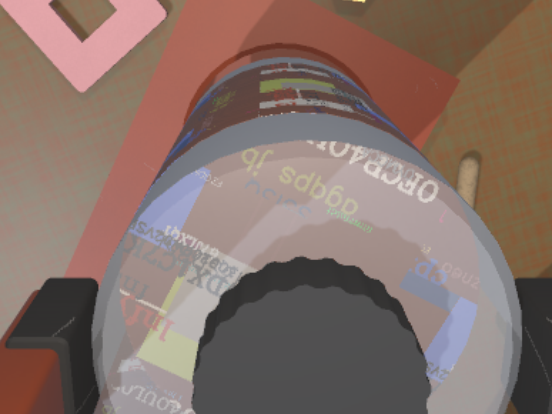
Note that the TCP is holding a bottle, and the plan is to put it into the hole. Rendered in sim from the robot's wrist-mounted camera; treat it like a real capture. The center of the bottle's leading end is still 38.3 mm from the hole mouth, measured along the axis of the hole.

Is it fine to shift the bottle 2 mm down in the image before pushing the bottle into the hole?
Yes. It's already straight, so go ahead.
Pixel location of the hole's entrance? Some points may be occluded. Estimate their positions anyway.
(281, 147)
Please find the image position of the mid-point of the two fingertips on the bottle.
(303, 332)
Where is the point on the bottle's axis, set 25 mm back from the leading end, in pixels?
(286, 183)
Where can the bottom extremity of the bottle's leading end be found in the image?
(283, 259)
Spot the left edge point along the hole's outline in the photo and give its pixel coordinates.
(186, 147)
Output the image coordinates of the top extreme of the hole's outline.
(282, 49)
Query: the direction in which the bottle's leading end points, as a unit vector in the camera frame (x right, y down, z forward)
[0.01, -0.33, 0.94]
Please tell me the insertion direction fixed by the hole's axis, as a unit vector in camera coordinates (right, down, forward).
[0.01, -0.33, 0.94]
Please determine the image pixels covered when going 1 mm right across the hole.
2.8
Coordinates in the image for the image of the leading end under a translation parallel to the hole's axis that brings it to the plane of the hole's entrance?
(281, 142)
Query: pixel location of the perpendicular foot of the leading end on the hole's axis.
(284, 170)
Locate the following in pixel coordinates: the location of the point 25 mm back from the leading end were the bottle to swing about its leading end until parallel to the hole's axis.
(286, 183)
